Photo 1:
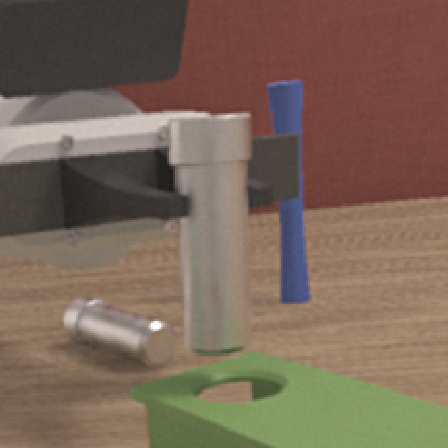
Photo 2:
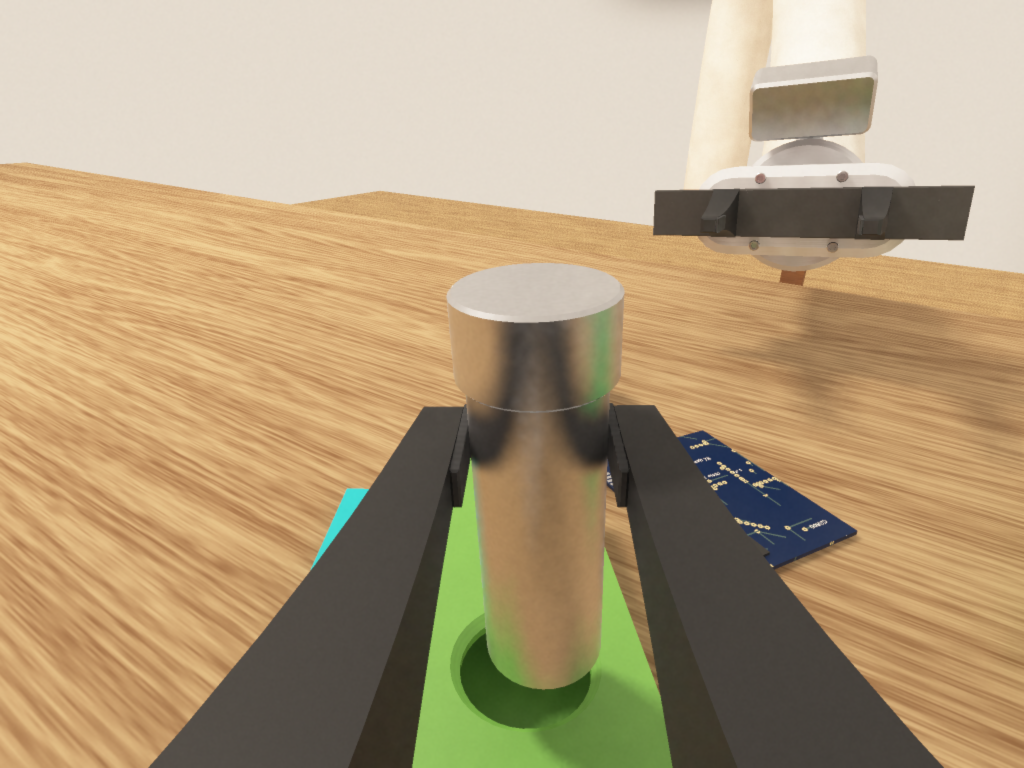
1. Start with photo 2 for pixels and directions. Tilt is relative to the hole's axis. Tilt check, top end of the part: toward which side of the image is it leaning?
Left

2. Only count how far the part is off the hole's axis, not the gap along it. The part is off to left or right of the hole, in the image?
Right

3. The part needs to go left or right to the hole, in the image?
Left

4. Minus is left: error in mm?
3.1 mm

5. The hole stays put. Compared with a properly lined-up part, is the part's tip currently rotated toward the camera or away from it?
The tip is rotated 1.7° away from the camera.

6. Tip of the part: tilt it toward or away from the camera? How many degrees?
Toward, 1.7°

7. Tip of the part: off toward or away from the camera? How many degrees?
Away, 1.7°

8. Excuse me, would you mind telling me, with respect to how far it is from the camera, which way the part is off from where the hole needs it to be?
Too near the camera

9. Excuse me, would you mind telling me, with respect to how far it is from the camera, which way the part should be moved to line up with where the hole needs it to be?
Farther from the camera
